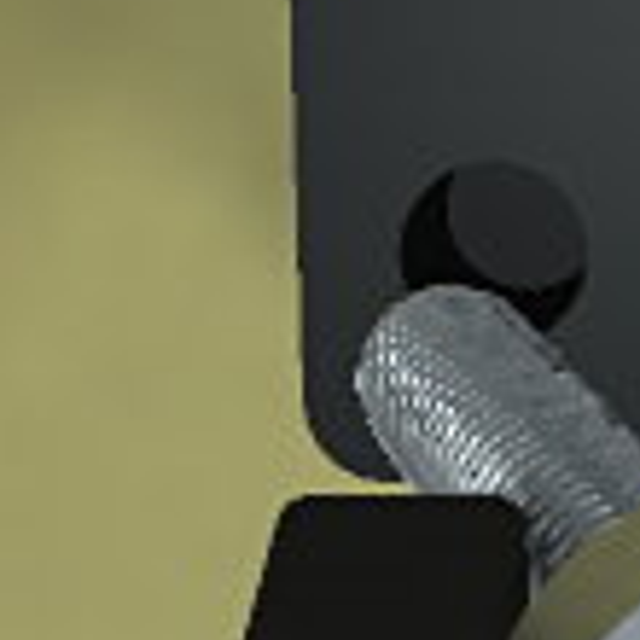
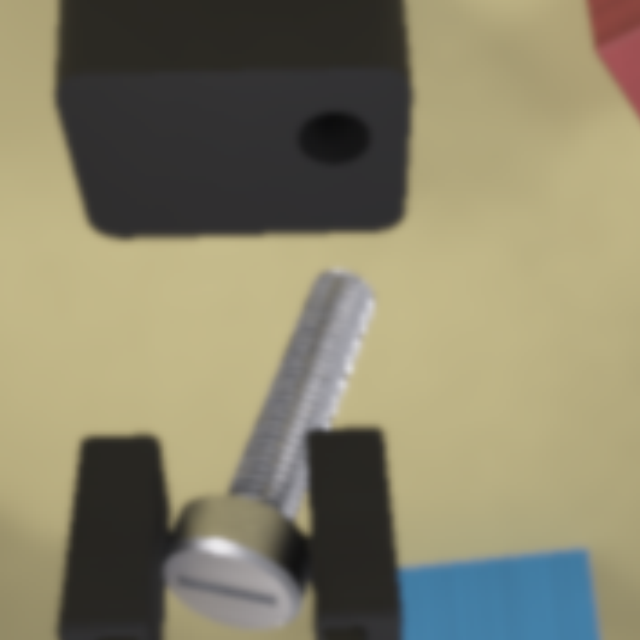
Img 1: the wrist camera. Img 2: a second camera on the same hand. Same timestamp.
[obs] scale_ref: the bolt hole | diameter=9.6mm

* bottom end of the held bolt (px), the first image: (445,370)
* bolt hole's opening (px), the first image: (493,254)
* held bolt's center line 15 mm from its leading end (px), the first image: (535,481)
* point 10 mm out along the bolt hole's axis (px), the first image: (477,275)
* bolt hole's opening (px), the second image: (334,138)
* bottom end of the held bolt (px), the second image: (344,292)
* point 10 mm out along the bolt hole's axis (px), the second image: (337,200)
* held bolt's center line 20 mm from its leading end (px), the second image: (296,414)
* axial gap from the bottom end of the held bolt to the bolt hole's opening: 26 mm
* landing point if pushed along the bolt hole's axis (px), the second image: (335,125)
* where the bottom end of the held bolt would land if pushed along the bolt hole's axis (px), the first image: (492,299)
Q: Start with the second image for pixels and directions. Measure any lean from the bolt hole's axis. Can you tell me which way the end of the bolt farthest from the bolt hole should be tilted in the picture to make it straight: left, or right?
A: Right
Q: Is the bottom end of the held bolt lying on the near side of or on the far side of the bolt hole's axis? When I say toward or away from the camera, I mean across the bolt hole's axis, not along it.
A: near side
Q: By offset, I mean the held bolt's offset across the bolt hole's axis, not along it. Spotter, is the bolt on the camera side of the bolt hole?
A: Yes
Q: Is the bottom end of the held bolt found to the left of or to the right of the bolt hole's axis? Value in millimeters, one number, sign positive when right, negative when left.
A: 0
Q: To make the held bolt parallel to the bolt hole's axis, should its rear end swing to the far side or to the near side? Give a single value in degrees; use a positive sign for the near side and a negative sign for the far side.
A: -10
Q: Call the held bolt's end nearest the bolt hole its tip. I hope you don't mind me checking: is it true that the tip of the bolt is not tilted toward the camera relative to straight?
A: Yes
